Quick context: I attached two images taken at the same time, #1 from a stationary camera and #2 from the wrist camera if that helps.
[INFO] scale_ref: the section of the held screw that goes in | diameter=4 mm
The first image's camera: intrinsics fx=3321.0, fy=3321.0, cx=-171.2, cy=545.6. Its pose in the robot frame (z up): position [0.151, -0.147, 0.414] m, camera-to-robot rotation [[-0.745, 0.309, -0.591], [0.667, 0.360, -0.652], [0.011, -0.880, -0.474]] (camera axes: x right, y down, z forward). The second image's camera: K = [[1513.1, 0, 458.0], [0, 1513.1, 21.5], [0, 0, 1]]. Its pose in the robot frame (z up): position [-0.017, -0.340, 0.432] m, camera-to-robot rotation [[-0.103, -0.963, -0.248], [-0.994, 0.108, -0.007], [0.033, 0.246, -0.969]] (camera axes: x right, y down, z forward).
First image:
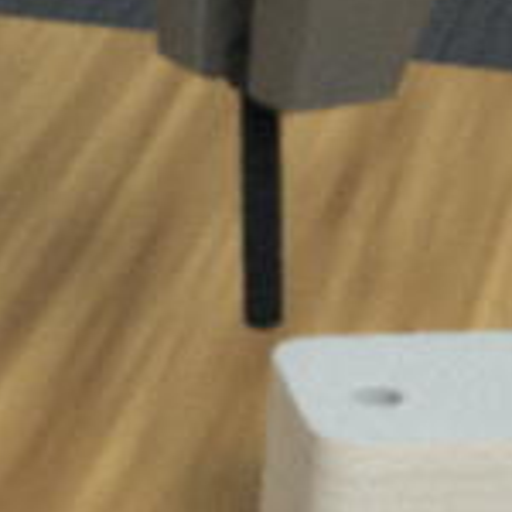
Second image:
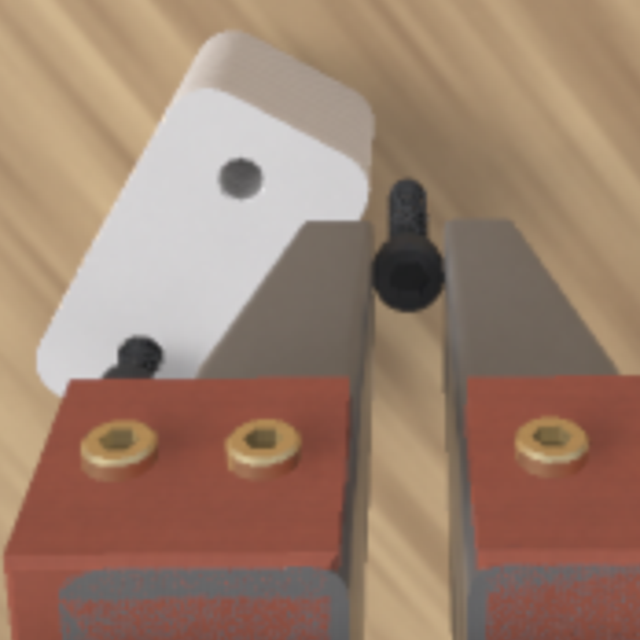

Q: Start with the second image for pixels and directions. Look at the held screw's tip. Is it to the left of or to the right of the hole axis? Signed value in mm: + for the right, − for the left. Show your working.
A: Tip at x=407, y=195, hole at x=241, y=180
Gap along the axis ≈ 0.3 mm
Pushed straight in, it lands at x=407, y=194
Its miss has a component of 166.1 px to the right
Scale that way ≈ 9.6 px/mm
Offset = 166.1 / 9.6 = 17.3 mm
Answer: 17.3
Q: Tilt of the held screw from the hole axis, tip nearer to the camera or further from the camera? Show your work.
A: If it were straight, the held screw would be seen about 21° from end-on
It's seen about 14° from end-on
Its back end leans 21 - 14 = 7° nearer to the camera, so its tip points further from the camera
Answer: further
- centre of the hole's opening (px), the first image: x=376, y=394
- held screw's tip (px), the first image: x=263, y=321
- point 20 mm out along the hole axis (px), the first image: x=396, y=190
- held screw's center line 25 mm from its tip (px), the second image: x=408, y=267
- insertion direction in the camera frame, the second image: [-0.03, -0.25, 0.97]
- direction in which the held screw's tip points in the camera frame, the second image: [-0.04, -0.14, 0.99]
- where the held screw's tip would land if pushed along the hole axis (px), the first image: x=263, y=324
